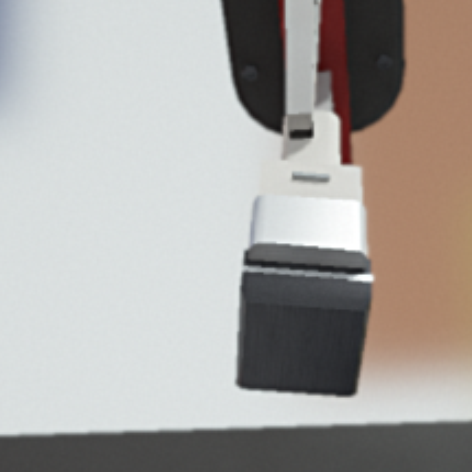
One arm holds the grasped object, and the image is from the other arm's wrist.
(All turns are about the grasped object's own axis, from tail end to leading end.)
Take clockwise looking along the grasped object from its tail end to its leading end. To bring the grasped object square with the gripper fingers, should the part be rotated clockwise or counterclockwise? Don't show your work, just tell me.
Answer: Clockwise
